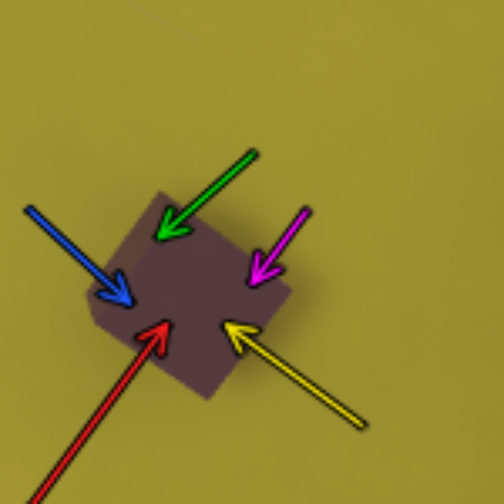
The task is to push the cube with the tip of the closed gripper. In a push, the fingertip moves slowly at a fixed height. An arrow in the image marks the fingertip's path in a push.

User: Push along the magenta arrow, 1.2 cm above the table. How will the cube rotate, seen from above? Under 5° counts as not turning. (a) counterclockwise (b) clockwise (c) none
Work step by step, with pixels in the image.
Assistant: The push goes from [306, 211] to [252, 282].
In the image, it goes mostly down.
The center of mass is at [183, 291]. Projected to the push's height, it's at [180, 287].
The push's line passes right of the center of mass.
Pushing down, right of the center of mass, turns it clockwise.
Answer: b
